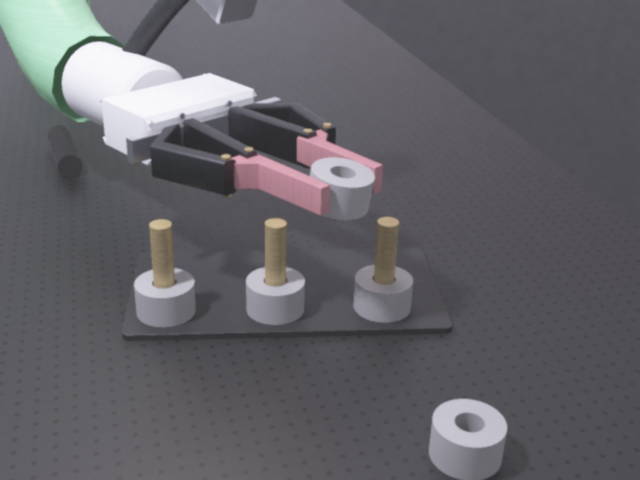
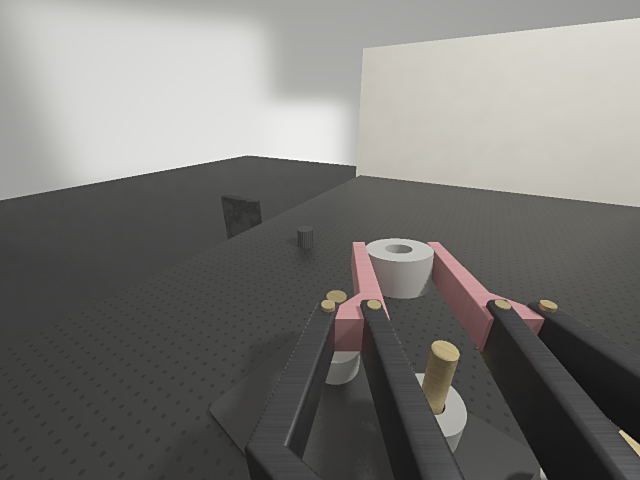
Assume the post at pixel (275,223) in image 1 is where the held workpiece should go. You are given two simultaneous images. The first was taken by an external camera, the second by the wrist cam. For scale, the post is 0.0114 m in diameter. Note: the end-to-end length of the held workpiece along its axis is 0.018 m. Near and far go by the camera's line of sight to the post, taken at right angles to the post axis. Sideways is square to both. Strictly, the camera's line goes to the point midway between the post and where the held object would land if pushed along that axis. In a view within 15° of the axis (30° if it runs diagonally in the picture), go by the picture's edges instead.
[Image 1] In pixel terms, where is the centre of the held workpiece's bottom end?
(337, 204)
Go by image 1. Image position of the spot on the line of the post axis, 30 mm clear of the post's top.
(276, 170)
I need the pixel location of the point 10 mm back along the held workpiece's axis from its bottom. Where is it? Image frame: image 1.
(340, 187)
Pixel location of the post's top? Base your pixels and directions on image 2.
(445, 350)
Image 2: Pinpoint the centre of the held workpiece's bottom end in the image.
(396, 282)
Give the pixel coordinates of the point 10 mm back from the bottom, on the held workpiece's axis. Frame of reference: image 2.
(397, 264)
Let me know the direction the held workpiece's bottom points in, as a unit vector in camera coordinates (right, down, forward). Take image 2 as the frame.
[0.05, 0.95, 0.31]
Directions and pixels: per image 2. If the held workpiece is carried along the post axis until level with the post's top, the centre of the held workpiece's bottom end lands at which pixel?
(393, 307)
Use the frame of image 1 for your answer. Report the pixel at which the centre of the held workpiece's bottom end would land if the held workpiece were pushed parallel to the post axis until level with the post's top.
(335, 232)
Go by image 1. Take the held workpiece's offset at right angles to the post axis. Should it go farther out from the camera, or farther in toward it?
Farther out from the camera, 9.2 mm.
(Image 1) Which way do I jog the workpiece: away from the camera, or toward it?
away
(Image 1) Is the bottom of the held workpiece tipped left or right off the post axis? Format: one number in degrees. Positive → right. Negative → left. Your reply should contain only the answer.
-7
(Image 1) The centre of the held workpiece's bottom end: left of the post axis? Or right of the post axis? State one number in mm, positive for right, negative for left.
31.3
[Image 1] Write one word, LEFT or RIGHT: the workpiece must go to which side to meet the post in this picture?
LEFT
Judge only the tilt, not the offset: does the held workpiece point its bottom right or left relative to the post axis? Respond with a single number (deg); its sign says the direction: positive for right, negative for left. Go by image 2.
6
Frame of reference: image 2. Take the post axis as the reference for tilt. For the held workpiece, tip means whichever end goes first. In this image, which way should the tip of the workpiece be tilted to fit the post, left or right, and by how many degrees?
Left, 6 degrees
